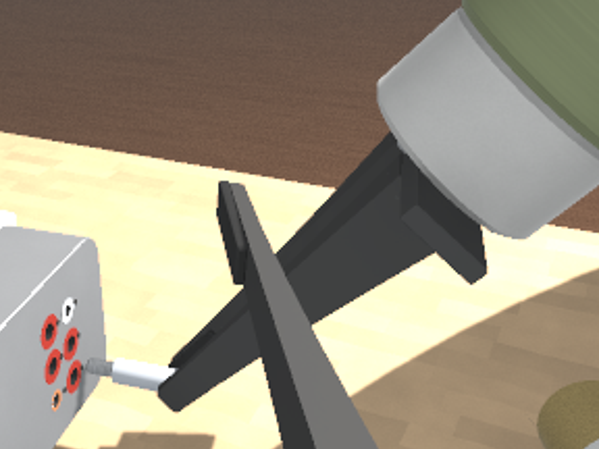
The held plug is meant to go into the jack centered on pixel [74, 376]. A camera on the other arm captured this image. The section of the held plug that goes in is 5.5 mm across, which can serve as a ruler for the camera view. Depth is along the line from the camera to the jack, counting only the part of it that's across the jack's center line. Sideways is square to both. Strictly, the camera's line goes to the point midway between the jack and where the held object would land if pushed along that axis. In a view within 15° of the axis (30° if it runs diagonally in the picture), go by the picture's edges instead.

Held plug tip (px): [88, 364]
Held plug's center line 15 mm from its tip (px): [126, 372]
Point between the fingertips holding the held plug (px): [171, 387]
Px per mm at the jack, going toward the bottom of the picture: 3.0
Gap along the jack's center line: 2 mm
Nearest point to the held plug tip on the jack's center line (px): [79, 377]
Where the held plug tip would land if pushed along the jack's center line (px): [83, 363]

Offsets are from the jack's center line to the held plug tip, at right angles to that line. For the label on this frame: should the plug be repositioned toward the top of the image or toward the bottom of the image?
Bottom

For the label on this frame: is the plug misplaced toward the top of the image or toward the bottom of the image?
Top

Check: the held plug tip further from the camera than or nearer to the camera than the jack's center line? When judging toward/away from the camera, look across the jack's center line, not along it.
Further

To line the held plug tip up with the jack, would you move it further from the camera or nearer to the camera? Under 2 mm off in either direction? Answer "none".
Nearer
